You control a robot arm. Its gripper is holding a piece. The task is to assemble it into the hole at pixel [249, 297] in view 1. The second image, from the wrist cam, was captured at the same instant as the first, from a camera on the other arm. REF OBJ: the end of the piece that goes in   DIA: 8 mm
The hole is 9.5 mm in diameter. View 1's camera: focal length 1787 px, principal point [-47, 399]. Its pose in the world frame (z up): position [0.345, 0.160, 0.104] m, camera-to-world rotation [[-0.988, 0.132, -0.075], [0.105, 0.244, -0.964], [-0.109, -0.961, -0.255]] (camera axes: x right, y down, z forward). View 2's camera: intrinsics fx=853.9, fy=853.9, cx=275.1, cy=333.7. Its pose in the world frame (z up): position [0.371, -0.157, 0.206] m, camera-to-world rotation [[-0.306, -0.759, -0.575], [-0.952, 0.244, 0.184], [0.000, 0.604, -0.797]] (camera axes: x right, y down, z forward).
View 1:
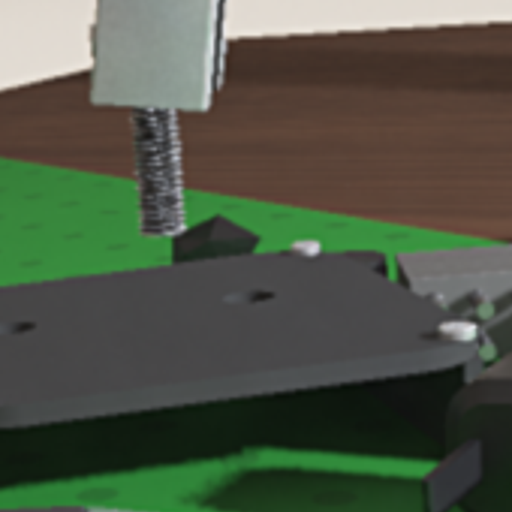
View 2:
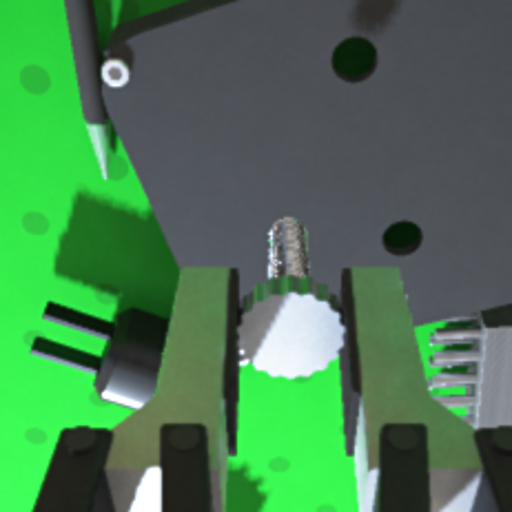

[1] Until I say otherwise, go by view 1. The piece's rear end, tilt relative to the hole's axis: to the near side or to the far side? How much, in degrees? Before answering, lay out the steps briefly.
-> If it were straight, the piece would be seen about 80° from end-on
It's seen about 80° from end-on
Its rear end leans 80 - 80 = 0°
Final answer: 0°
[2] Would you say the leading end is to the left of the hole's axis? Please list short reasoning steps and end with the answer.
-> Leading end at [162, 232], hole at [249, 297]
Gap along the axis ≈ 17.9 mm
Pushed straight in, it lands at [170, 336]
Its miss has a component of 80.9 px left
Scale that way ≈ 5.73 px/mm
Offset = 80.9 / 5.73 = 14.1 mm
Final answer: Yes
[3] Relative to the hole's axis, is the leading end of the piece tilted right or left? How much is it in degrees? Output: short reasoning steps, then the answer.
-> Leading end at [162, 232]
20 mm back along its center line: [153, 113]
If it were straight, that would be at [152, 113]
The difference has a component of 1.0 px right
At about 6.12 px/mm, that's 1.0 / 6.12 = 0.2 mm
Its rear end leans asin(0.2 / 20) = 1° that way, so its leading end points left
Final answer: 1° left
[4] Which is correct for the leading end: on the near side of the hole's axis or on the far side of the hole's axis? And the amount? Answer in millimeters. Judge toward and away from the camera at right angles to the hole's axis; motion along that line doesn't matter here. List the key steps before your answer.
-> View 1: leading end at [162, 232], hole at [249, 297]
View 2: leading end at [288, 233], hole at [402, 238]
Let g be the gap along the axis, d the offset away from view 1's camera, and s the offset to the right in view 1
s ≈ -14.1 mm
In view 1 it looks 11.8 mm out along the axis: 0.98 g + 0.21 d = 11.8
In view 2 it looks -22.7 mm across the axis (right is positive): 0.98 d - 0.2 s = -22.7
Solving: g = 17.6 mm, d = -26.0 mm
Final answer: 26.0 mm to the near side
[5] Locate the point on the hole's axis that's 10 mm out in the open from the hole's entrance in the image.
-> [245, 243]
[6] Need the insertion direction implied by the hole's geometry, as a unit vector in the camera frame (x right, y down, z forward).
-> [0.11, 0.96, 0.26]
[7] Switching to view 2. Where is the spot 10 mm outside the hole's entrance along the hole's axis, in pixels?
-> [407, 261]
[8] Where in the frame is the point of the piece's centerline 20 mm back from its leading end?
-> [289, 287]
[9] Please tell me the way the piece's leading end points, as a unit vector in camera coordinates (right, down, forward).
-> [0.00, -0.61, 0.79]
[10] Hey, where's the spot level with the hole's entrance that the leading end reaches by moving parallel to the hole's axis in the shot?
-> [287, 192]
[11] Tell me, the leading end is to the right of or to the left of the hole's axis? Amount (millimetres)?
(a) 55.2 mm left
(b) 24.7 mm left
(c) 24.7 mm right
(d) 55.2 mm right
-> b
